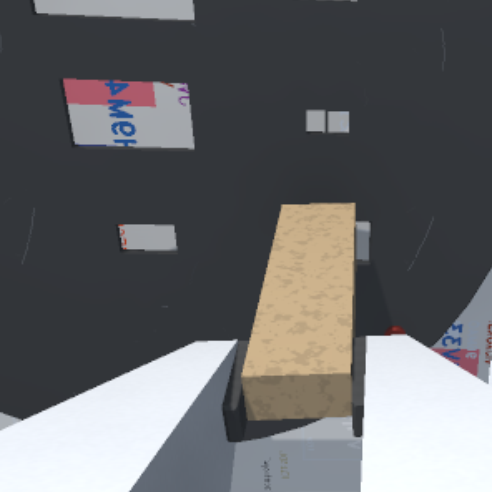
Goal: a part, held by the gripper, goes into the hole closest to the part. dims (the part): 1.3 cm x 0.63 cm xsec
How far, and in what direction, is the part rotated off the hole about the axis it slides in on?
3 degrees counterclockwise
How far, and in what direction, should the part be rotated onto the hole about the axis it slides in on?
3 degrees clockwise
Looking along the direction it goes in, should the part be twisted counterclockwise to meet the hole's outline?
No.
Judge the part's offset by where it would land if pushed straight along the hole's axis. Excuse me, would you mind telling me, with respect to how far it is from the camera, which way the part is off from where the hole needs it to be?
Too near the camera
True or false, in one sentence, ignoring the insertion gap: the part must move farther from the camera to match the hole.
True, it must move farther from the camera.
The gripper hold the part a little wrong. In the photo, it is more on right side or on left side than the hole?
Left side
